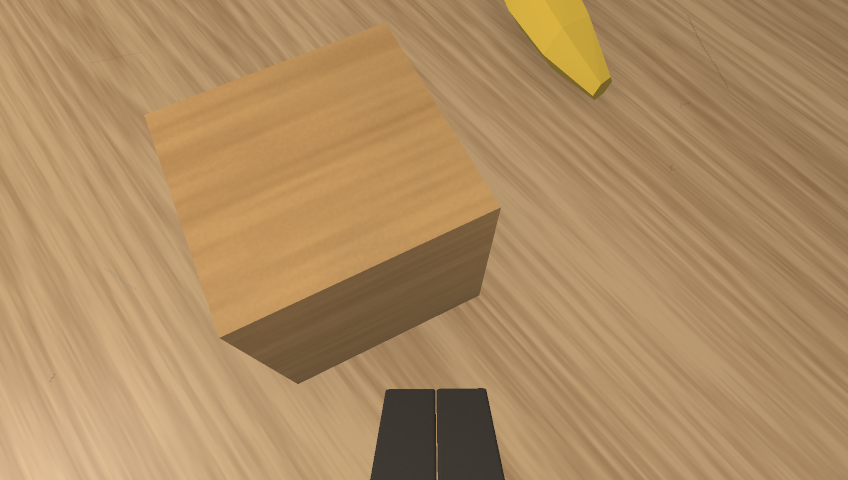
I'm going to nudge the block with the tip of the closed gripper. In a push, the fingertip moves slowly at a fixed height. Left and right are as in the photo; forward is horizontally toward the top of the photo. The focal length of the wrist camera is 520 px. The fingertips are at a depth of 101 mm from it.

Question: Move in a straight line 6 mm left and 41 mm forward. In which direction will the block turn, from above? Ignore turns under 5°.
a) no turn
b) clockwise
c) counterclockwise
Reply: c
